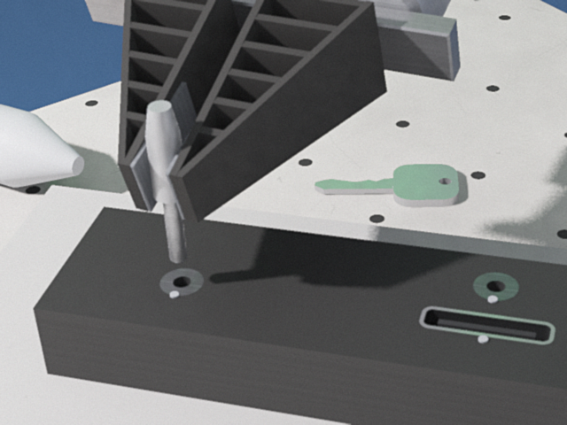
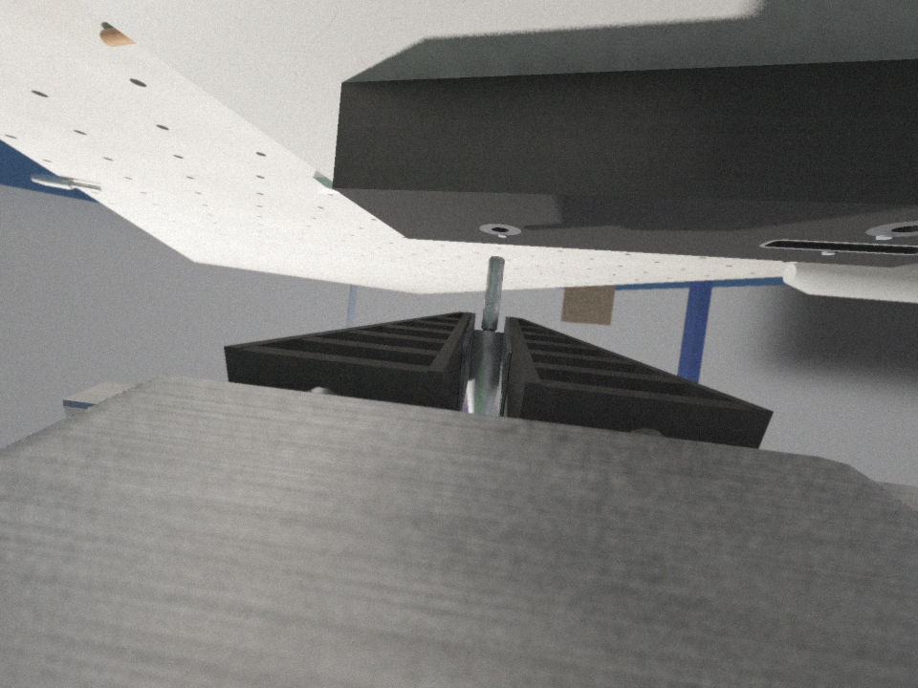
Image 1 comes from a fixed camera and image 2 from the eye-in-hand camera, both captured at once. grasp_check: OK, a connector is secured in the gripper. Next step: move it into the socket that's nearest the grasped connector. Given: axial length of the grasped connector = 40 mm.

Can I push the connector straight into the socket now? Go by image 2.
Yes. It's lined up and straight, so push it straight in.
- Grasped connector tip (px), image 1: [179, 259]
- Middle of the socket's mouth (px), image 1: [181, 282]
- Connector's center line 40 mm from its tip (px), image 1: [159, 106]
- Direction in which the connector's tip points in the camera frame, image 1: [0.05, 0.82, 0.57]
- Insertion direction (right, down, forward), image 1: [0.05, 0.82, 0.57]
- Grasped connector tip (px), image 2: [497, 257]
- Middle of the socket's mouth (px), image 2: [500, 229]
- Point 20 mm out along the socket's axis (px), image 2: [490, 312]
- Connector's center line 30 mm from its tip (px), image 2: [483, 379]
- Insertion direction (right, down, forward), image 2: [0.11, -0.99, -0.05]
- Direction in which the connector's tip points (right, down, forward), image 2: [0.11, -0.99, -0.05]
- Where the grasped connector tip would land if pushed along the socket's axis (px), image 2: [500, 229]
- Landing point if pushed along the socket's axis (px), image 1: [181, 282]
